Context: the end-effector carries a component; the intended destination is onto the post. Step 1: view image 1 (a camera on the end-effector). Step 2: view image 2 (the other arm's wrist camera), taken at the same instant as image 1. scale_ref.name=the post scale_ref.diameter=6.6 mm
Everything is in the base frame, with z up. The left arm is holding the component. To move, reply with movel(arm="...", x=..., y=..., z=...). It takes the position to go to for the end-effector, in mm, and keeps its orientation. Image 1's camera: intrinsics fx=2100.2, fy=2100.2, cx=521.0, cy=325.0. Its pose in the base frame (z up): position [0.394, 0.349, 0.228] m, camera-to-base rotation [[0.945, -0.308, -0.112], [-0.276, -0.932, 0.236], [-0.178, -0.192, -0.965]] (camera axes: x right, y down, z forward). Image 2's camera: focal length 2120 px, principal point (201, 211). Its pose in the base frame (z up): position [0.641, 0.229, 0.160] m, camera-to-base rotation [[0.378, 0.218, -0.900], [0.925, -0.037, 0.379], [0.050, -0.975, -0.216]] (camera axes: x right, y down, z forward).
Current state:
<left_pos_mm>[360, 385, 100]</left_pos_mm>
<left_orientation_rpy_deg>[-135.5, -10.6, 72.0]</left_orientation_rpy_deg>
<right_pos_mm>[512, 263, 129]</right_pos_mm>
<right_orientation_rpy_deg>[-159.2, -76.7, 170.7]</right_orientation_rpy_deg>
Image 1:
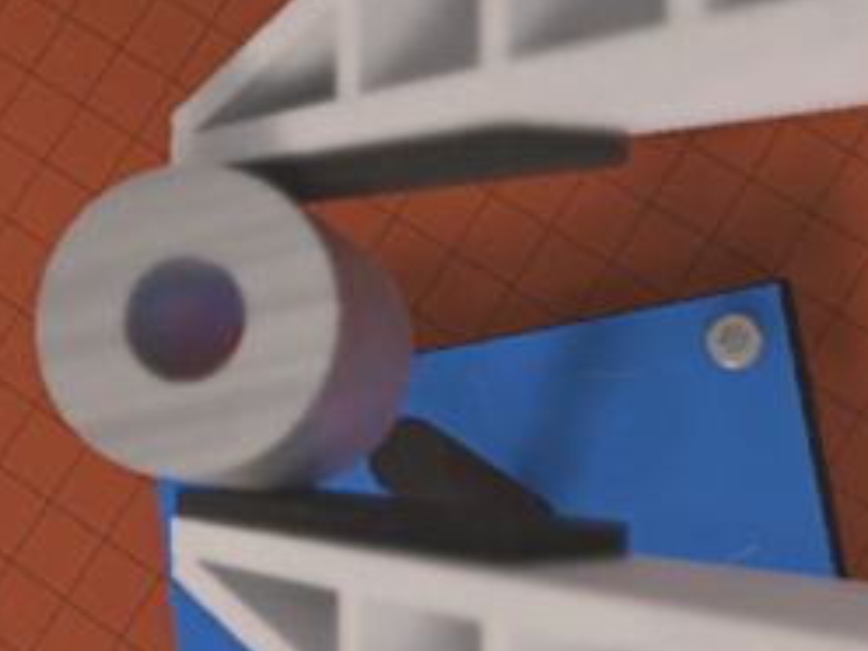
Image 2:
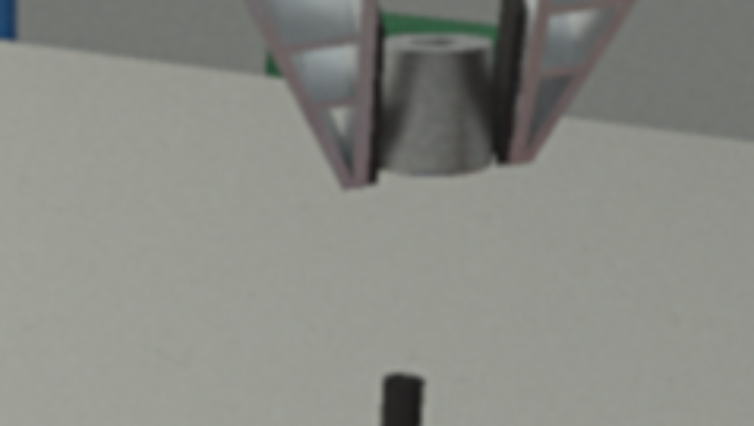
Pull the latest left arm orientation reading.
[-135.5, -10.6, 72.0]
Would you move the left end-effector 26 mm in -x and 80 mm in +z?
movel(arm="left", x=334, y=385, z=180)
